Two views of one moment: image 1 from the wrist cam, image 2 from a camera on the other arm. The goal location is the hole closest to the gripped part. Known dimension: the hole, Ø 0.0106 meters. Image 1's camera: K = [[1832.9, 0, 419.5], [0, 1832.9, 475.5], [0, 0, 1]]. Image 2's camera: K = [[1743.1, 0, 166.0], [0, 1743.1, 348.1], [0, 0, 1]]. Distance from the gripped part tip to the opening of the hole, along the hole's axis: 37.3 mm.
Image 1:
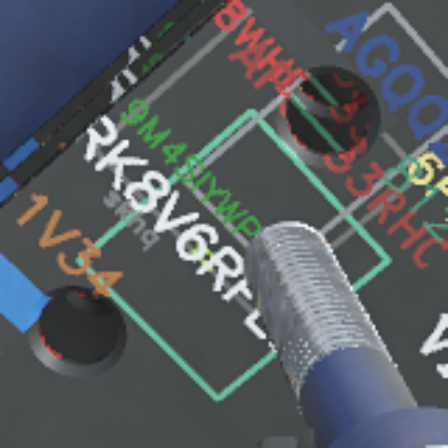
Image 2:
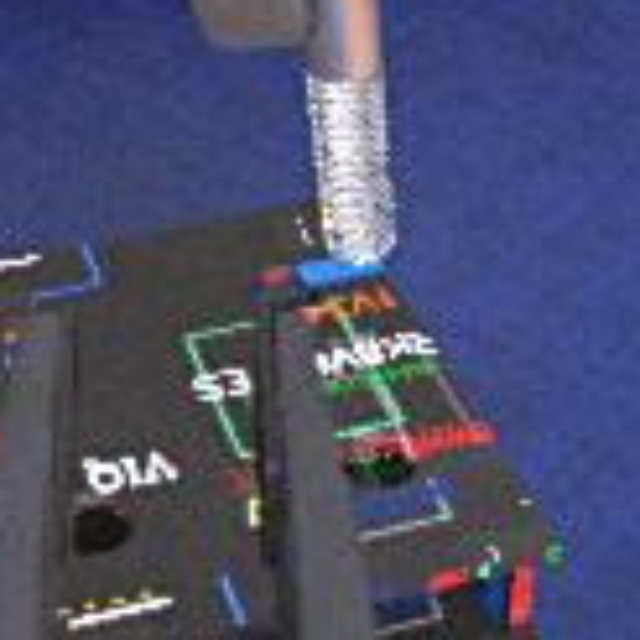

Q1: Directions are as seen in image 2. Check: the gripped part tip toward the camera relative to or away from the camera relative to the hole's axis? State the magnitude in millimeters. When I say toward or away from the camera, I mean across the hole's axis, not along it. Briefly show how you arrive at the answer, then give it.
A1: Image 2: tip at (360, 238), hole at (376, 458)
Image 1: tip at (286, 262), hole at (328, 117)
Let g be the gap along the axis, d the offset away from image 2's camera, and s the offset to the right in image 2
s ≈ -3.6 mm
In image 2 it looks 30.5 mm out along the axis: 0.73 g + 0.68 d + 0.01 s = 30.5
In image 1 it looks -2.7 mm across the axis (right is positive): -0.9 d - 0.44 s = -2.7
Solving: g = 37.4 mm, d = 4.8 mm
So: 4.8 mm away
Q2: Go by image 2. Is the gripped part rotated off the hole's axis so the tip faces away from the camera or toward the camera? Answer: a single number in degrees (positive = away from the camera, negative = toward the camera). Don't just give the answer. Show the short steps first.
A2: Tip at (360, 238)
30 mm back along its center line: (345, 79)
If it were straight, that would be at (366, 49)
The difference has a component of 25.5 px toward the camera
At about 4.01 px/mm, that's 25.5 / 4.01 = 6.4 mm
Its tail end leans asin(6.4 / 30) = 12° that way, so its tip points away from the camera
So: 12
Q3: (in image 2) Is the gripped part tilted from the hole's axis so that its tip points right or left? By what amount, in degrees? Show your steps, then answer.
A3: Tip at (360, 238)
30 mm back along its center line: (345, 79)
If it were straight, that would be at (366, 49)
The difference has a component of 19.5 px left
At about 7.88 px/mm, that's 19.5 / 7.88 = 2.5 mm
Its tail end leans asin(2.5 / 30) = 5° that way, so its tip points right
So: 5 deg right
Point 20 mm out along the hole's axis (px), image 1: (322, 168)
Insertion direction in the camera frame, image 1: [-0.01, -0.46, 0.89]
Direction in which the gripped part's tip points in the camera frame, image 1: [-0.24, -0.46, 0.86]
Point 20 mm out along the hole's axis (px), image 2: (380, 356)
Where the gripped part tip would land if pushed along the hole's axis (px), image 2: (353, 435)
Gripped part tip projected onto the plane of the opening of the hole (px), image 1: (302, 156)
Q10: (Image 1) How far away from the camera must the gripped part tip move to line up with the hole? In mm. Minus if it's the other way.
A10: -5.3
